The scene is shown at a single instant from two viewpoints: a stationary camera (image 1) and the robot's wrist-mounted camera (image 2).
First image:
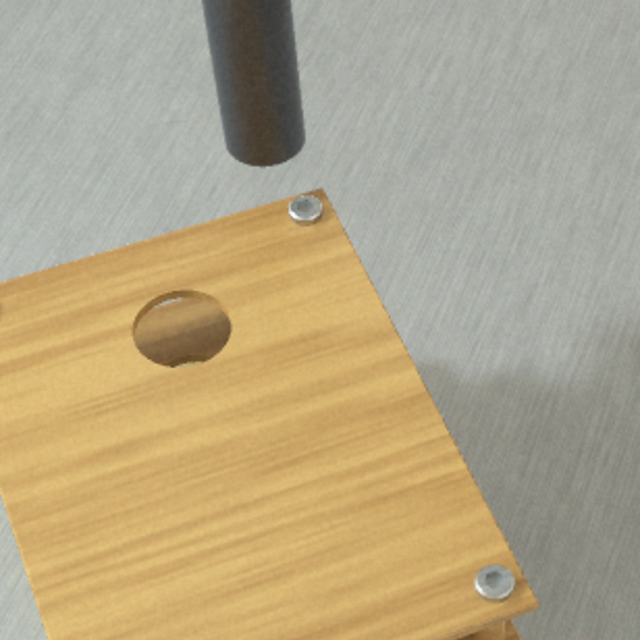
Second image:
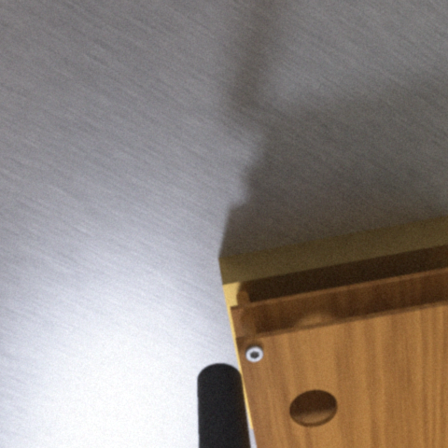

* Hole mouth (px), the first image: (182, 328)
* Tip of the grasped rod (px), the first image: (265, 138)
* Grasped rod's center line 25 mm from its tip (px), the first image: (250, 31)
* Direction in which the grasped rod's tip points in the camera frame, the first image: [0.01, 0.56, 0.83]
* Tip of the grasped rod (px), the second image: (219, 380)
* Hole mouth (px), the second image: (313, 408)
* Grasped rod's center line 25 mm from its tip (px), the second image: (224, 438)
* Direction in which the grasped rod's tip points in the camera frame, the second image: [0.01, -0.45, 0.89]
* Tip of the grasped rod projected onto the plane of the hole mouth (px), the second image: (217, 364)
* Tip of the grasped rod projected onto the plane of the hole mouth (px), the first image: (268, 170)
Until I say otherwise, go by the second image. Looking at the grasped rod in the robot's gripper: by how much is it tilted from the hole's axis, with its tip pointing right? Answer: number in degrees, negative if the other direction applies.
2
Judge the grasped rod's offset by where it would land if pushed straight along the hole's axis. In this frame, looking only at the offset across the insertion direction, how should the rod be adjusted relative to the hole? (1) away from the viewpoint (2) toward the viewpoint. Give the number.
1
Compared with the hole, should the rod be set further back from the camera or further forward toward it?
Further back
